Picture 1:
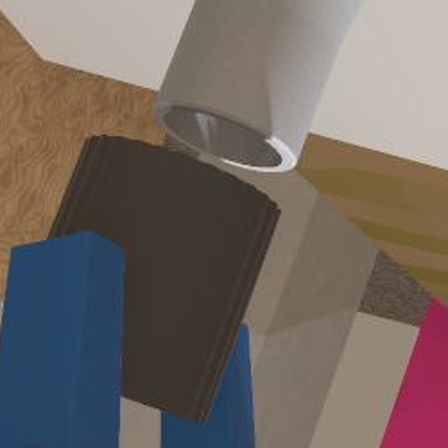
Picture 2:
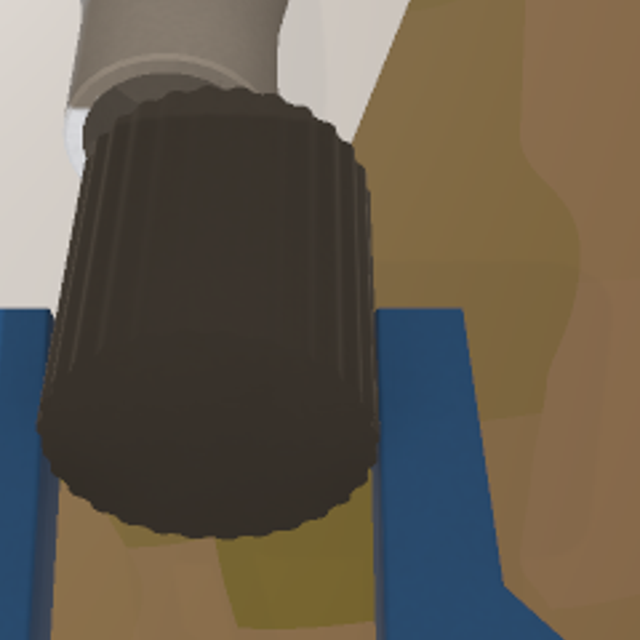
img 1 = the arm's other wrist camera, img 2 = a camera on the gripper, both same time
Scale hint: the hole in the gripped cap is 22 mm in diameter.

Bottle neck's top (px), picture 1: (222, 140)
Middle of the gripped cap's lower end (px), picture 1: (182, 179)
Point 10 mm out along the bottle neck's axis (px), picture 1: (195, 210)
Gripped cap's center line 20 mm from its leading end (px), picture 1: (126, 329)
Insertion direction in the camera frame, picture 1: [0.36, -0.92, 0.14]
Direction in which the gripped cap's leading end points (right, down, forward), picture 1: [0.34, -0.93, 0.12]
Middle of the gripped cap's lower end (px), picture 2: (225, 201)
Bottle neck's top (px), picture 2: (170, 144)
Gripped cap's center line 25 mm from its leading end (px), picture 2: (209, 419)
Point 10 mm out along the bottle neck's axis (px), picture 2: (164, 216)
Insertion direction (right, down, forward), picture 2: [0.00, -0.72, 0.69]
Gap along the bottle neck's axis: 7.9 mm
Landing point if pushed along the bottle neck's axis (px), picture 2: (227, 145)
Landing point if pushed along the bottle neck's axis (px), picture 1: (204, 122)

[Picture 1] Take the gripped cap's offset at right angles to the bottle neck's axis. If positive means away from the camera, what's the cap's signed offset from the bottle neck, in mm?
-4.5 mm

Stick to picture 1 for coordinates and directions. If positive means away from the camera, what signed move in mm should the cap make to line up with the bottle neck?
+4.5 mm

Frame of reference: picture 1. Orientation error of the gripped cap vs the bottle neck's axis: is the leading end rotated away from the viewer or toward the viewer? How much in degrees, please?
Toward, 1 degree

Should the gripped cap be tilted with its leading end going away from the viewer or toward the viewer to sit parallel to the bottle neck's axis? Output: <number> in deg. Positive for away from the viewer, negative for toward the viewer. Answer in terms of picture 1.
1

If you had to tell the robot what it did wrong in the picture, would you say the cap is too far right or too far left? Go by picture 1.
I'd say it's too far left.

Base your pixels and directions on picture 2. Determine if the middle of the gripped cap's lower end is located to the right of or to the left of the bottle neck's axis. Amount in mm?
Right, 5.4 mm

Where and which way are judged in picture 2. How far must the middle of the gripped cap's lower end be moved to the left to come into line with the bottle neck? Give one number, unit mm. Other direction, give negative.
5.4
